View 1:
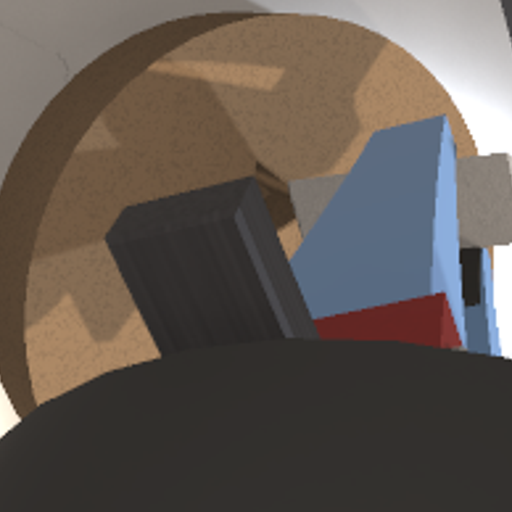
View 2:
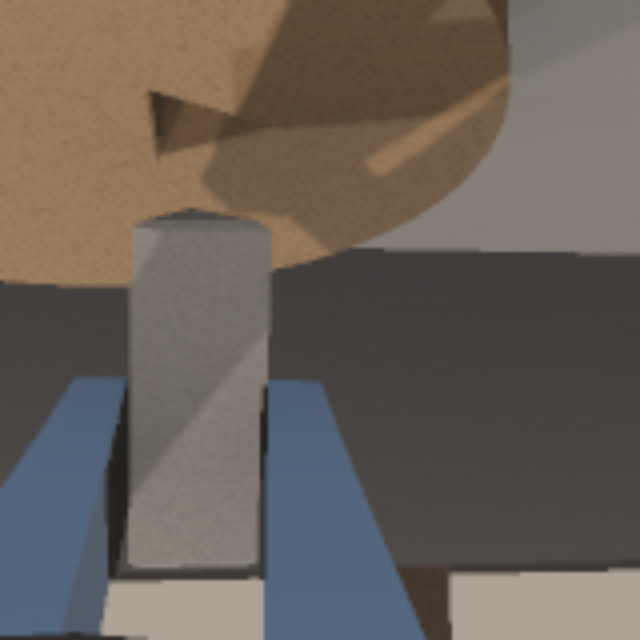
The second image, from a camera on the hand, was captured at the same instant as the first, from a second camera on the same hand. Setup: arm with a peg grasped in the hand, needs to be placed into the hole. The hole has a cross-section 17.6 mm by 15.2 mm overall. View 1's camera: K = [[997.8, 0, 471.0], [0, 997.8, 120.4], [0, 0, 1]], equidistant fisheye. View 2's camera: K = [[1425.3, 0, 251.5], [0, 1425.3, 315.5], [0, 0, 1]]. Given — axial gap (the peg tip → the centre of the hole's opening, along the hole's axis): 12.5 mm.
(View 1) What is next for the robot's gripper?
Tilt the peg's rear end 21 degrees toward the bottom of the picture and 24 degrees nearer to the camera, pivoting on its tip. Twist it 20 degrees clockwise, as seen from its rear end. Move the peg 1.3 mm further from the camera. Then push it straight in.

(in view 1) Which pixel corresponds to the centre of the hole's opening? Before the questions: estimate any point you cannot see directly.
[275, 205]

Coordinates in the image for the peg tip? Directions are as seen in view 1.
[305, 214]

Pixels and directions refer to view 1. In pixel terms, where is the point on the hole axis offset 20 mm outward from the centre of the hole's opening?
[333, 223]

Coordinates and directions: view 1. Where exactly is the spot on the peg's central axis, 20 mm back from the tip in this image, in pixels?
[402, 203]

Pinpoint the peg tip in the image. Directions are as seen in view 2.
[198, 215]

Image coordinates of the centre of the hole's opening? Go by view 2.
[195, 127]

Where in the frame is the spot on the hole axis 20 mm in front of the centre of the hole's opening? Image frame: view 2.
[188, 275]

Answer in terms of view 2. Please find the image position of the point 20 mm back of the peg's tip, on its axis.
[194, 375]

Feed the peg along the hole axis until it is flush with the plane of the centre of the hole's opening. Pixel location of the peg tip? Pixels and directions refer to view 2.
[202, 124]

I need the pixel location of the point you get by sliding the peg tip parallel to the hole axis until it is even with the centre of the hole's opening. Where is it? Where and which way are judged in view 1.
[270, 204]
